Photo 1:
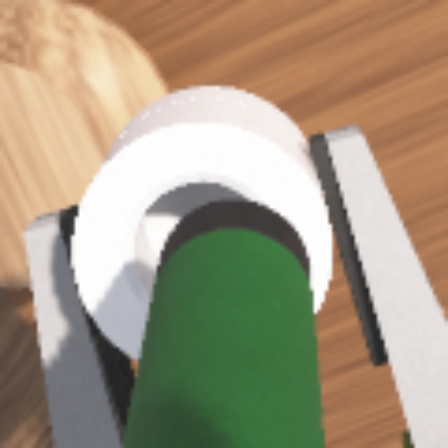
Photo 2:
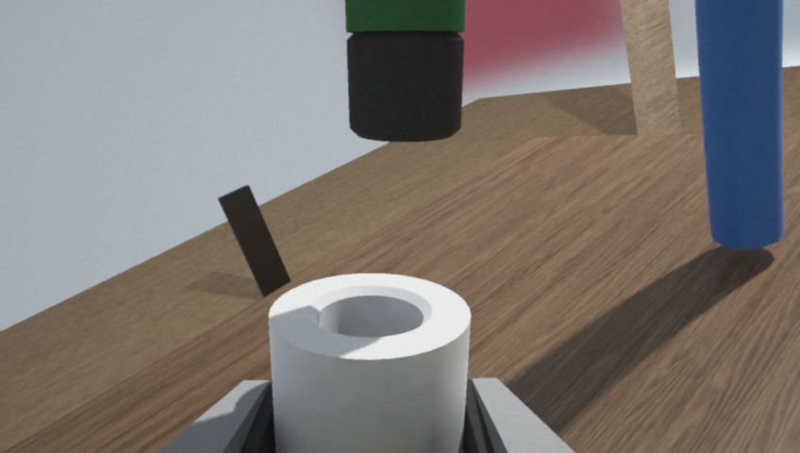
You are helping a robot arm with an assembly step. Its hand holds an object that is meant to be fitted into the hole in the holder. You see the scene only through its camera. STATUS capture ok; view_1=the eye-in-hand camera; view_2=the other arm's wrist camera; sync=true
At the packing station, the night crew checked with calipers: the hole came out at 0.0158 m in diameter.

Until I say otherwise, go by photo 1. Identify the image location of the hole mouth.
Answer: (202, 252)
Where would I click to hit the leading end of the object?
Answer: (234, 271)
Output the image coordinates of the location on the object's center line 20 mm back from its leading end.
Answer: (231, 329)
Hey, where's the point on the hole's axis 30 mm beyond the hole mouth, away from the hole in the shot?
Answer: (193, 308)
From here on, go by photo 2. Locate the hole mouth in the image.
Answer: (370, 308)
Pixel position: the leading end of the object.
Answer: (405, 133)
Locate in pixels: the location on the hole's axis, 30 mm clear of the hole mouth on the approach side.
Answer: (371, 100)
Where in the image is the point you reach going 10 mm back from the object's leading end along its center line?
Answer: (405, 57)
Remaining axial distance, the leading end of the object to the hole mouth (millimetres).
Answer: 25.5 mm
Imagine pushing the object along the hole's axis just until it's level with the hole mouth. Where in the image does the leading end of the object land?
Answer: (401, 304)
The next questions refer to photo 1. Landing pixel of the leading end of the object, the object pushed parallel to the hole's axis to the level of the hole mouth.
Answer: (237, 227)
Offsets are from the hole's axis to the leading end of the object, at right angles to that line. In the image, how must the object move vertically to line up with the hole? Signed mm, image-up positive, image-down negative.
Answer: -2.9 mm
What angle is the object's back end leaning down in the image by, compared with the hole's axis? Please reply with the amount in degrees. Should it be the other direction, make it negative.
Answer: +4
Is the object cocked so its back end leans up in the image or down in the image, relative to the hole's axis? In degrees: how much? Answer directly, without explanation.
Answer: 4° down
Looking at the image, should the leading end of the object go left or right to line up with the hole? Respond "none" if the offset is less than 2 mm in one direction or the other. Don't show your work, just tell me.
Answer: left
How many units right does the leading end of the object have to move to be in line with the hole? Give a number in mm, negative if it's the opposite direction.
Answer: -4.0
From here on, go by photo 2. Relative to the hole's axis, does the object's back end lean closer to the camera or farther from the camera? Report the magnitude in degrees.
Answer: 4° closer
